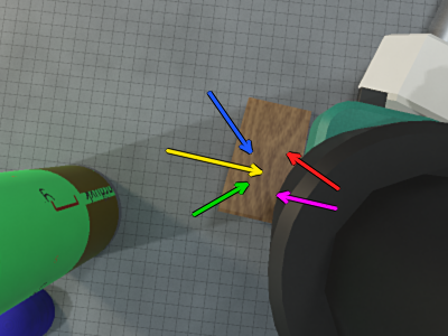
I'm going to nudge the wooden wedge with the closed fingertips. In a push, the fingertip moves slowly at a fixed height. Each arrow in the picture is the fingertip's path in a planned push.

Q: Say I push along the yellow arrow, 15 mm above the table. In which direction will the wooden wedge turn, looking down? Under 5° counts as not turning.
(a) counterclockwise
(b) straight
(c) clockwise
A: b
